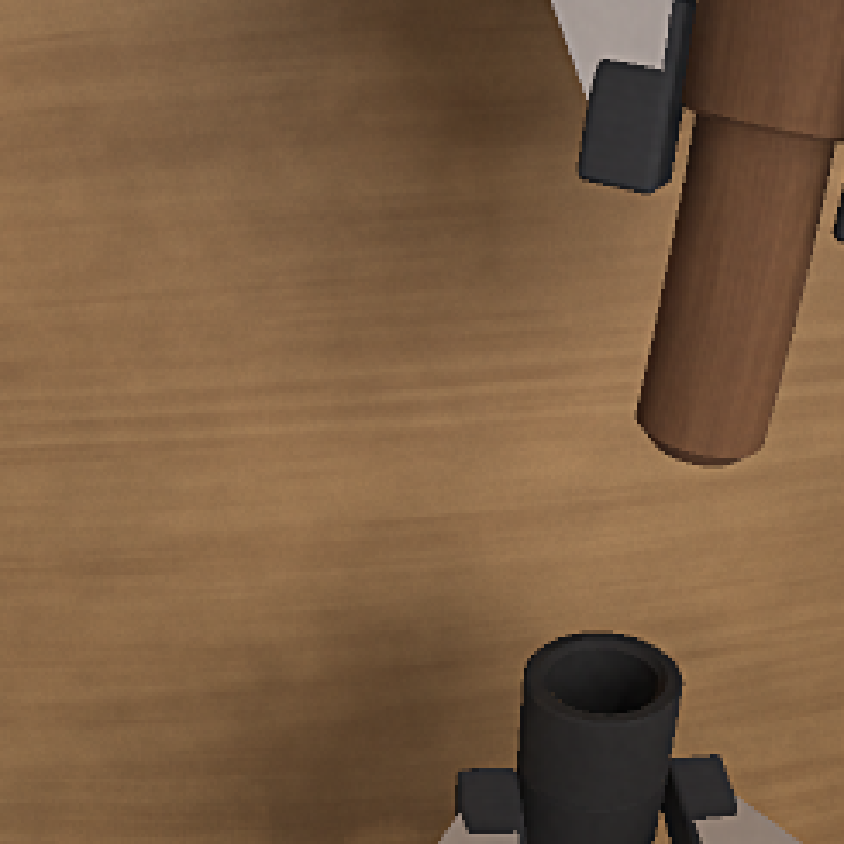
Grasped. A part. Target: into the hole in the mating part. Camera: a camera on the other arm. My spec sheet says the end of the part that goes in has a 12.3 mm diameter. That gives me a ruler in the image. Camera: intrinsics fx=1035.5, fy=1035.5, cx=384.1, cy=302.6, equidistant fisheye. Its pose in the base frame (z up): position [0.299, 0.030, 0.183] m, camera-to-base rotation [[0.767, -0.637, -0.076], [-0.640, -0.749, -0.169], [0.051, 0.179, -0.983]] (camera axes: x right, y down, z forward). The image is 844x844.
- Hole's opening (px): [603, 674]
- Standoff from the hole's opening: 31.1 mm
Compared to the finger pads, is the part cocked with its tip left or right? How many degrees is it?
0°
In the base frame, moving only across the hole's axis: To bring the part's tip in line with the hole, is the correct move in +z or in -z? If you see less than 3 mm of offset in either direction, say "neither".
-z
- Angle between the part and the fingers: 0°
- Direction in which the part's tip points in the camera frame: [-0.11, 0.94, 0.33]
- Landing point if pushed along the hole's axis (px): [660, 711]
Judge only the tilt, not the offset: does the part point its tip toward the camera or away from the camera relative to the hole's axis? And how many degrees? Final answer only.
Away, 1°
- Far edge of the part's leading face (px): [695, 427]
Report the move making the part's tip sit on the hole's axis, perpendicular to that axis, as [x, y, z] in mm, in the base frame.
[-2.9, 3.3, -7.5]
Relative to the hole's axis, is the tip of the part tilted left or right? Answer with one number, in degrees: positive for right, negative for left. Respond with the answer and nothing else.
-8
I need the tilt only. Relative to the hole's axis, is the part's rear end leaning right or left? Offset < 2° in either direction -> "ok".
Right
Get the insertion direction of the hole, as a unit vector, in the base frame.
[-0.63, -0.77, -0.10]
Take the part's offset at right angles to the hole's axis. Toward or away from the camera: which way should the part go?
Away from the camera
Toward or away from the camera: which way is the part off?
Toward the camera
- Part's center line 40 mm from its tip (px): [786, 7]
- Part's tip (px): [695, 445]
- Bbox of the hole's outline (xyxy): [547, 642, 660, 709]
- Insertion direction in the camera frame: [0.01, 0.96, 0.28]
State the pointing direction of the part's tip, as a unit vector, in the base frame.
[-0.71, -0.69, -0.16]
